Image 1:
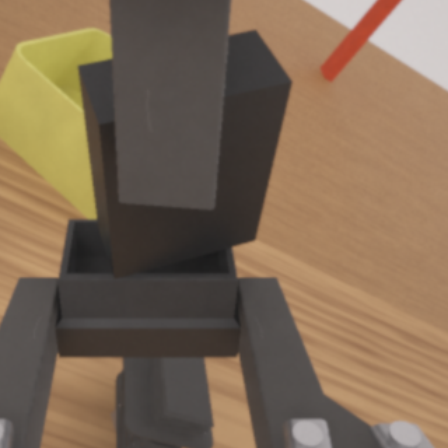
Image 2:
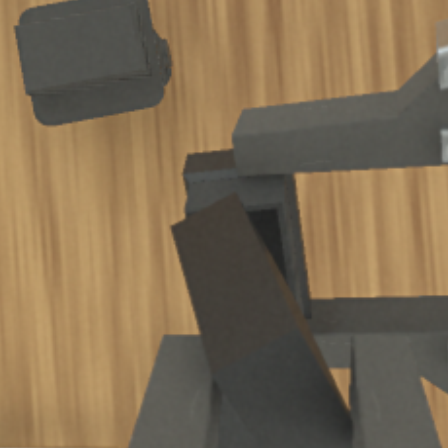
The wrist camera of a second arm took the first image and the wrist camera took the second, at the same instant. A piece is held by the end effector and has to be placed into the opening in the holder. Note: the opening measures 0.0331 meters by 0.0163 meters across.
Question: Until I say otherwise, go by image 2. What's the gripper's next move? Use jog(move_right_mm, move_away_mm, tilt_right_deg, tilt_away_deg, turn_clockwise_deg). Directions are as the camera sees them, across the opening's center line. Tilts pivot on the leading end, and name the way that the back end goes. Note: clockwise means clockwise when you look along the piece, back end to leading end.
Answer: jog(2.1, 5.5, -15, 3, 17)

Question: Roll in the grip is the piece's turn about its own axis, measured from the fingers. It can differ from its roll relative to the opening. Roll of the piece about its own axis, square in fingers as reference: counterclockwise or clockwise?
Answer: counterclockwise

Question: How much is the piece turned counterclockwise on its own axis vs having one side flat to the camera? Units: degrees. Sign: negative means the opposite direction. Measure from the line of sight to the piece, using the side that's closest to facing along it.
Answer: 7.4

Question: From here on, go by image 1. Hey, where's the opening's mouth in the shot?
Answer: (148, 246)

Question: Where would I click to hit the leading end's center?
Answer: (175, 232)

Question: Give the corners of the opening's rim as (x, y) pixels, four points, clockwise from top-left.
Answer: (74, 222), (221, 222), (229, 273), (66, 273)

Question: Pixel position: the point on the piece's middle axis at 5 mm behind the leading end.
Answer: (176, 219)

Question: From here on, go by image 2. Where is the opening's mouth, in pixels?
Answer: (247, 284)

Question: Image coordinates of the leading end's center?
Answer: (237, 268)

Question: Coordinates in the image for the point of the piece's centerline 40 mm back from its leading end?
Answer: (291, 404)

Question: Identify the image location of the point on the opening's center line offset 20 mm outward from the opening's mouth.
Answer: (242, 347)

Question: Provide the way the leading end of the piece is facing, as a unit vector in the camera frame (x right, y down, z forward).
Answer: [-0.26, -0.43, 0.87]

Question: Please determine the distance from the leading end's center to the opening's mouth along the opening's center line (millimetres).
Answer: 3 mm

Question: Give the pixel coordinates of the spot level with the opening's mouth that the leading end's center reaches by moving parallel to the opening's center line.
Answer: (238, 260)

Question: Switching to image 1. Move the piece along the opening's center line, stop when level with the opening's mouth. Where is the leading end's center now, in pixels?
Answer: (175, 243)

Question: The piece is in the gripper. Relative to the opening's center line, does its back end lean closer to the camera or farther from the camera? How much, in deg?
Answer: closer, 14.9°

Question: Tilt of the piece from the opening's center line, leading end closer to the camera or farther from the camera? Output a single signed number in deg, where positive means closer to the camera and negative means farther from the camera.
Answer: -14.9

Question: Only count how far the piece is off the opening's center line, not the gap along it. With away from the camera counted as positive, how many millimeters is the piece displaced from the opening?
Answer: 1 mm

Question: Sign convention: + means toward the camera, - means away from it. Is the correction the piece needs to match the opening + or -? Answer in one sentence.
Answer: The correction is +.
